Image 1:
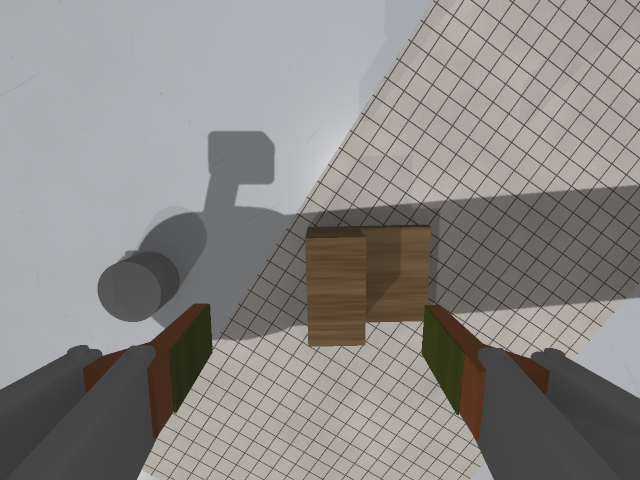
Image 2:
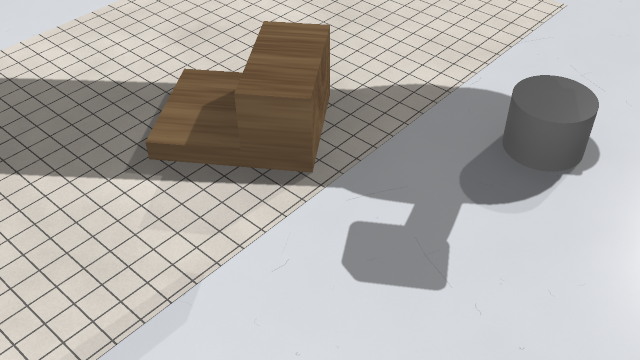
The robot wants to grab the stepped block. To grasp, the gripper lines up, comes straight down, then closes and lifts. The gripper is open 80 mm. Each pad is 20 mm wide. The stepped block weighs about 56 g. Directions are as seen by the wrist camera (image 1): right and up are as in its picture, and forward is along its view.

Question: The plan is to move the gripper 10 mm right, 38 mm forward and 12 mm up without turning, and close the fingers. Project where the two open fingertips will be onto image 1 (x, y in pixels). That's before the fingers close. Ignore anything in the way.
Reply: (255, 284) and (419, 285)

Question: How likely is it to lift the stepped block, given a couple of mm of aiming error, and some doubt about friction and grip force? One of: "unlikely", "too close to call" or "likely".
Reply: unlikely
